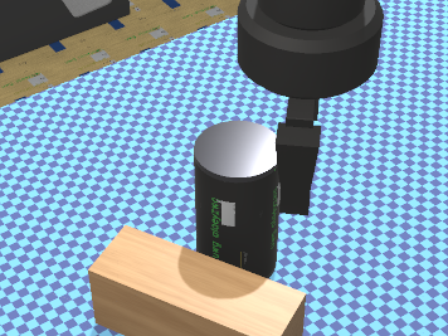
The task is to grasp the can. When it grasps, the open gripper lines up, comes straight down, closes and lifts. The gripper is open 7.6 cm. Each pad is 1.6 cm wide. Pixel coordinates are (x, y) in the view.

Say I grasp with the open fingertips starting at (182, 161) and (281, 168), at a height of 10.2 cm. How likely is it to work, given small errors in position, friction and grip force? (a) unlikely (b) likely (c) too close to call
c
